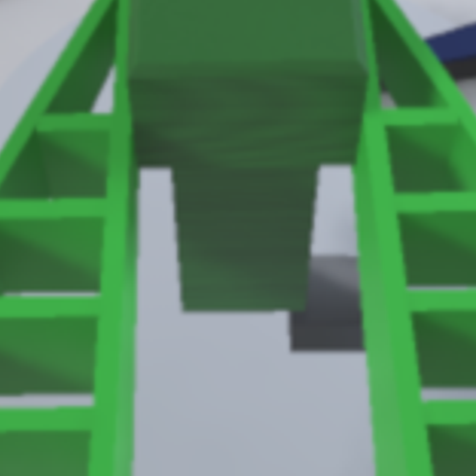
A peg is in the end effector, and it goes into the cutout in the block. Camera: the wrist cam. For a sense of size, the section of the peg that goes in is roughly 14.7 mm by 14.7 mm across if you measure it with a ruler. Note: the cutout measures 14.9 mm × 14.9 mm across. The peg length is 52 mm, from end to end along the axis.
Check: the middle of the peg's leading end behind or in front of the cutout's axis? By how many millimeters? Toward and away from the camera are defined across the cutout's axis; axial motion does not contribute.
9.0 mm in front
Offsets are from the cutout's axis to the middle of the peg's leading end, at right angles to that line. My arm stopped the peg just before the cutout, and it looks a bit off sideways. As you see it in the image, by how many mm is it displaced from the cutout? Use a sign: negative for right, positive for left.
+13.8 mm
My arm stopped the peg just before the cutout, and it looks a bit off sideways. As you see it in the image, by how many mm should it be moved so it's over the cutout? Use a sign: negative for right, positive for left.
-13.8 mm
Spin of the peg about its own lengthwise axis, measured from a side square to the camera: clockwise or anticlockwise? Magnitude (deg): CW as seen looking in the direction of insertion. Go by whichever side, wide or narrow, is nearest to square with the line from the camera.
1.9° anticlockwise
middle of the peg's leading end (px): [241, 257]
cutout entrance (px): [340, 302]
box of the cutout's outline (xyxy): [284, 254, 398, 353]
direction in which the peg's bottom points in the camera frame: [0.01, 0.61, 0.79]
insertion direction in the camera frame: [-0.06, 0.61, 0.79]
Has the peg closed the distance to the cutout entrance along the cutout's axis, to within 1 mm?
no
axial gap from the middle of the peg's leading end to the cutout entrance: 22.4 mm
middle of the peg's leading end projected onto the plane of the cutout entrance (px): [230, 336]
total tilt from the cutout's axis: 3.8°
